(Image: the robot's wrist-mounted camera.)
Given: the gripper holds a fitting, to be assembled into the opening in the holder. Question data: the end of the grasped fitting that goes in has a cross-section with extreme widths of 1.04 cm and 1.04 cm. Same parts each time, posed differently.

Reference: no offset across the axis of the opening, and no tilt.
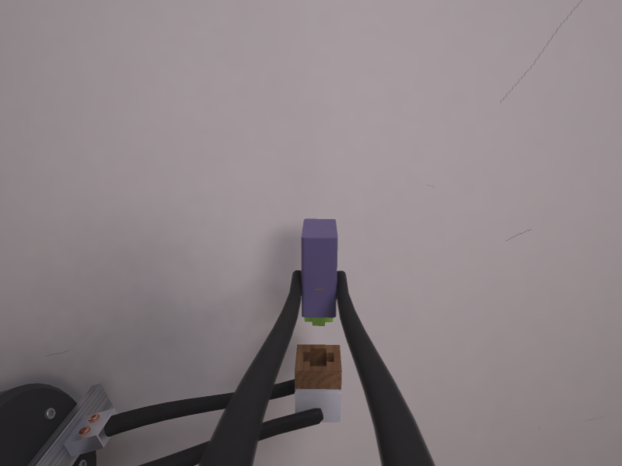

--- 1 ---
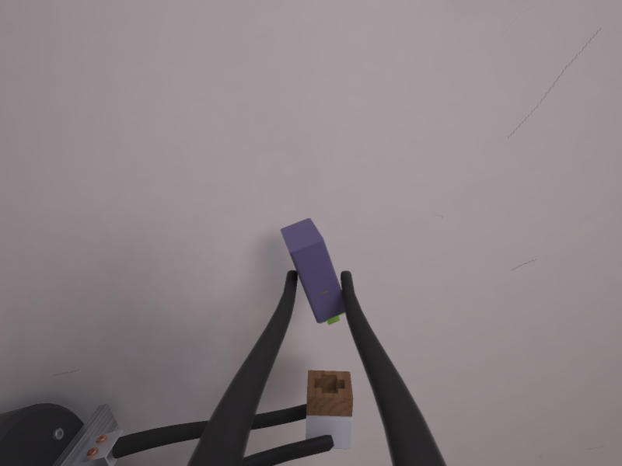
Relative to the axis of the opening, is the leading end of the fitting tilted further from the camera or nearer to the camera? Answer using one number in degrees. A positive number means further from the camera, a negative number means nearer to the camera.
11
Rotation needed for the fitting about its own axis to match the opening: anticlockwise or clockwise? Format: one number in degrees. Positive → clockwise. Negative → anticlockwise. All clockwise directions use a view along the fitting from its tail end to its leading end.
12
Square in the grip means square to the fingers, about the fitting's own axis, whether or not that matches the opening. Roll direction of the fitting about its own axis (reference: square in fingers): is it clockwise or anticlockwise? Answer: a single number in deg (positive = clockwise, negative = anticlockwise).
-14
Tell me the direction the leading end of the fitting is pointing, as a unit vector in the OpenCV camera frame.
[0.31, 0.87, 0.39]

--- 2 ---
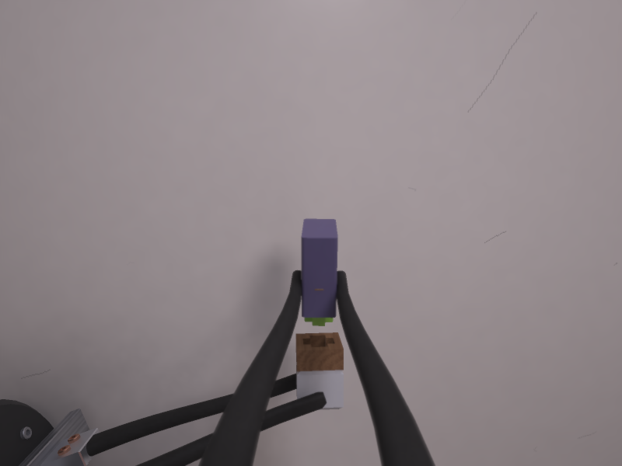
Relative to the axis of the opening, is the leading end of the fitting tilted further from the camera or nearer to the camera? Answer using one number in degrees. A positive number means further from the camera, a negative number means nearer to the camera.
10
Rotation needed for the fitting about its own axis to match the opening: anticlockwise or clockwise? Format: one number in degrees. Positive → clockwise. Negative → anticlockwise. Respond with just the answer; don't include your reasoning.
-4
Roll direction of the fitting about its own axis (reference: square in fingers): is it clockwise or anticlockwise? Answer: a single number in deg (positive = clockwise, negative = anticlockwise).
0
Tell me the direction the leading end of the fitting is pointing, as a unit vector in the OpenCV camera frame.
[-0.01, 0.96, 0.29]

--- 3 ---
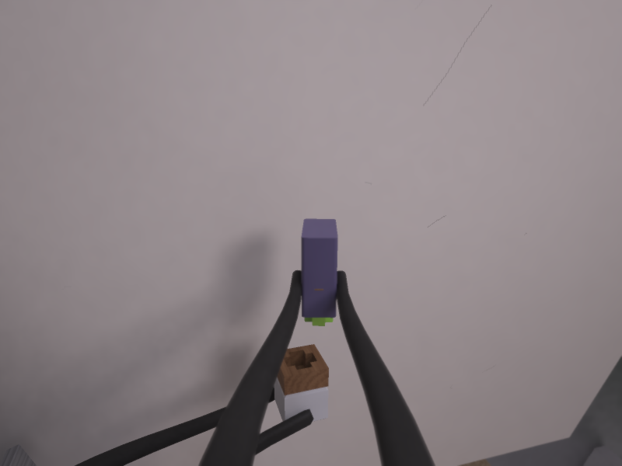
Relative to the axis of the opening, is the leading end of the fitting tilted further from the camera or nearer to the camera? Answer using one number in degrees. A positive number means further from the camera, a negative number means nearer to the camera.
0
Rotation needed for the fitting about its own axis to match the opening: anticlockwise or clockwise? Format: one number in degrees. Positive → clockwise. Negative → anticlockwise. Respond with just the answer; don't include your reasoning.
-19
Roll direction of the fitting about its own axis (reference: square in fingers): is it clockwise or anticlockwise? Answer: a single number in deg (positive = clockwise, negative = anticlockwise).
0
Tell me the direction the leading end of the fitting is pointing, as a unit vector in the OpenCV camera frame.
[-0.01, 0.96, 0.29]
